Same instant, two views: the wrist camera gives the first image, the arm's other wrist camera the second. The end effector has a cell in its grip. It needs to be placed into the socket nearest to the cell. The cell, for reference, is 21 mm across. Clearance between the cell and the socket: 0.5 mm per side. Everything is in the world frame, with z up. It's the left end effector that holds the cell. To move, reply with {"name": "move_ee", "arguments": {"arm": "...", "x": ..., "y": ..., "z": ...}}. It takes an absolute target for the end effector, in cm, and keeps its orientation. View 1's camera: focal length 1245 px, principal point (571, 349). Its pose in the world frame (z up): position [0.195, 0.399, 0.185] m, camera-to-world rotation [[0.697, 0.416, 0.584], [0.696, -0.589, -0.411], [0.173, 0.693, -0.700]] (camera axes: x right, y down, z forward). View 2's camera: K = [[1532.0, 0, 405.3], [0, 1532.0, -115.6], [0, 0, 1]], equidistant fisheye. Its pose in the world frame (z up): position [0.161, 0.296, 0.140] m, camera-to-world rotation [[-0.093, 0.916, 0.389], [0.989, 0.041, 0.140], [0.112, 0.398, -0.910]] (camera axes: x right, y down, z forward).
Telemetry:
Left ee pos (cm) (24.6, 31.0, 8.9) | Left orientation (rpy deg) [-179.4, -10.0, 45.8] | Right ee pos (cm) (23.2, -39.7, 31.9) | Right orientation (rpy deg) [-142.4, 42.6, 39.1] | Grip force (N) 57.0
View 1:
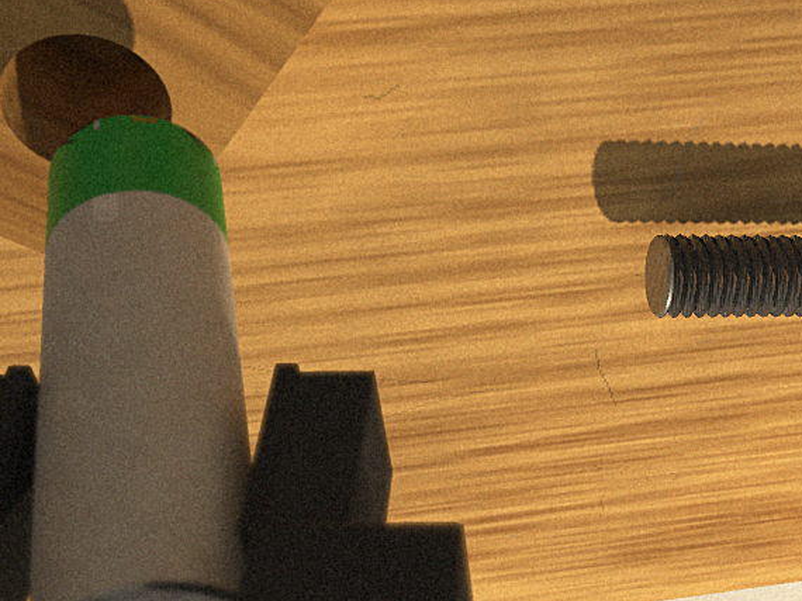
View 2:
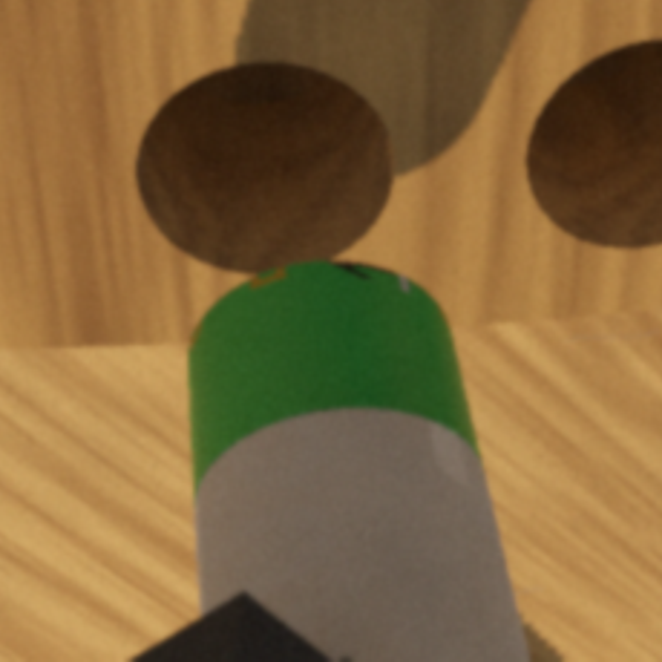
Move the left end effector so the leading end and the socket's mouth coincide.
{"name": "move_ee", "arguments": {"arm": "left", "x": 24.0, "y": 30.6, "z": 7.3}}
